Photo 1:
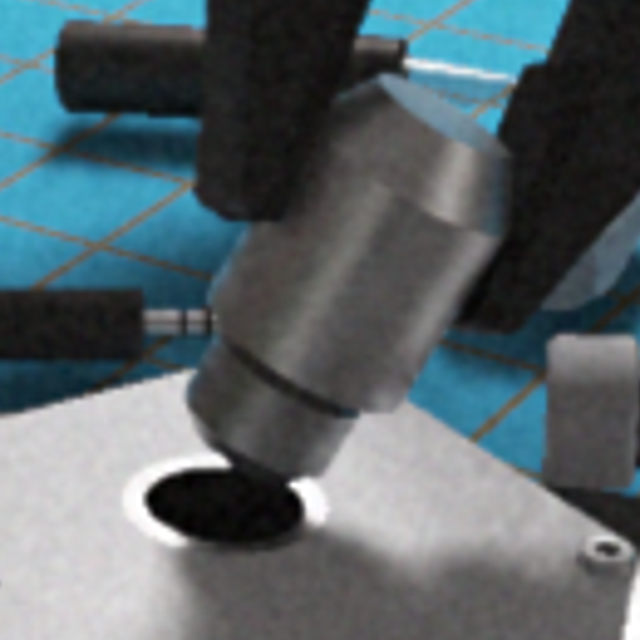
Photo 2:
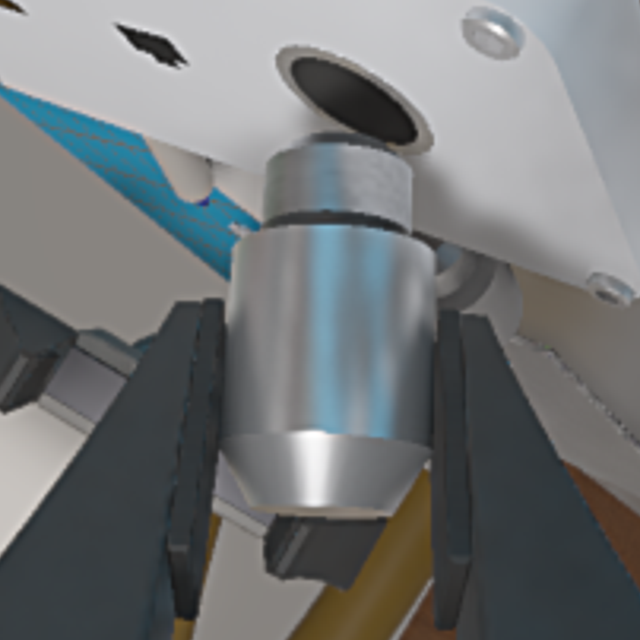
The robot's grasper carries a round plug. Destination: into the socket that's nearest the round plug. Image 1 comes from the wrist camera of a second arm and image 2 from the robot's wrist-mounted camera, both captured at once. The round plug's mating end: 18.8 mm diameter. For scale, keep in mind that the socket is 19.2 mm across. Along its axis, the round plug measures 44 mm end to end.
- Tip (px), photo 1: (243, 450)
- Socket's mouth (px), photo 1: (224, 503)
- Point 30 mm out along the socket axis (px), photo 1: (238, 262)
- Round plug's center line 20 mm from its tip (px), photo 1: (330, 304)
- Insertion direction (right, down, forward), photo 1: [-0.06, 0.83, 0.56]
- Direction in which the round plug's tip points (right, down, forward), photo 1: [-0.50, 0.76, 0.42]
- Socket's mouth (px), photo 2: (353, 102)
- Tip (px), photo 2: (340, 151)
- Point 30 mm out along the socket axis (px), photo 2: (234, 298)
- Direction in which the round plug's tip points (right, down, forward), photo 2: [0.04, -0.93, 0.37]
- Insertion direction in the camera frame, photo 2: [0.48, -0.81, 0.33]
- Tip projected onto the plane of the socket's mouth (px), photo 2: (365, 108)
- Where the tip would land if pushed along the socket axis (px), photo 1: (240, 502)
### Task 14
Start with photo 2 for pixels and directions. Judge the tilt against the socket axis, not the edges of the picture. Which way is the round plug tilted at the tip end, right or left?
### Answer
Left
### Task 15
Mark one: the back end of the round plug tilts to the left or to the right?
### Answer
right
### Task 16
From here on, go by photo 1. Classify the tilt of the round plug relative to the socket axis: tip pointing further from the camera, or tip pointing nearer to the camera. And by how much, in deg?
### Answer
6° nearer
